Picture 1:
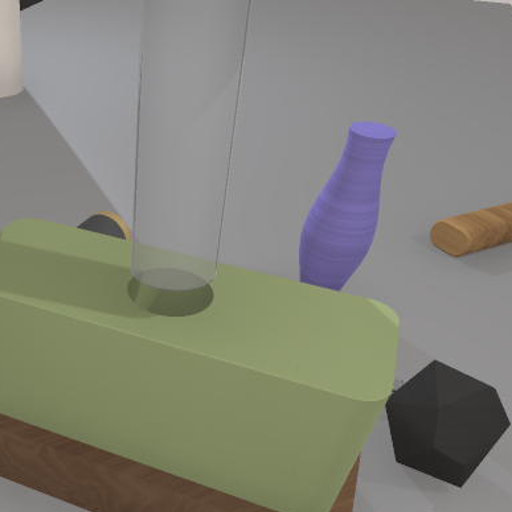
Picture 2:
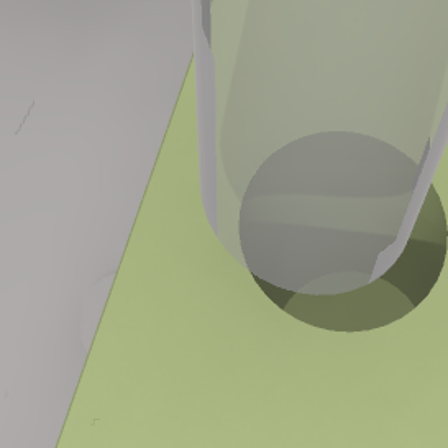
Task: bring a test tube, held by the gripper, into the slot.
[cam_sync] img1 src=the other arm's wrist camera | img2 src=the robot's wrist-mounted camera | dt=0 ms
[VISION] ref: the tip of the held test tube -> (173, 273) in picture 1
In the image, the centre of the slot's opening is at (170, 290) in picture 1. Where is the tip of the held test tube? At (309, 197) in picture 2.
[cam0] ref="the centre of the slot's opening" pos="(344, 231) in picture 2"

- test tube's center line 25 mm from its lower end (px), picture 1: (180, 188)
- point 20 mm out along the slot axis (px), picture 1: (178, 233)
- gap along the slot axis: 8.7 mm
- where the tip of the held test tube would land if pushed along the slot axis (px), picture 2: (313, 229)
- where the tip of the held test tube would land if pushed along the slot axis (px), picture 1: (169, 298)

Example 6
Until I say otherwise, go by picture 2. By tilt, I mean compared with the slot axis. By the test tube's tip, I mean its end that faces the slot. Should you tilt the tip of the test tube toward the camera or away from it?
away

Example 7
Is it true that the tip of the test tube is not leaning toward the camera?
No

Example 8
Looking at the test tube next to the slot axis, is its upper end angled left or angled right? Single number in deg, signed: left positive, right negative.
-9

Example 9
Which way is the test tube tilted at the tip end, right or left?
Left
